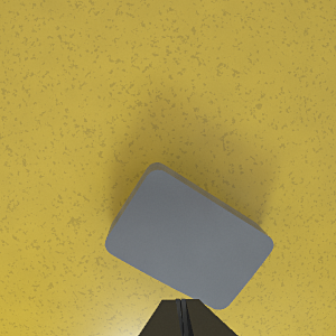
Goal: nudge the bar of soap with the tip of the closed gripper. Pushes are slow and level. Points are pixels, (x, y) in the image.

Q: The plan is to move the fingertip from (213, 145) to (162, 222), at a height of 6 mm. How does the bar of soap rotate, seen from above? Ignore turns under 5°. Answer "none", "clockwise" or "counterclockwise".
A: counterclockwise
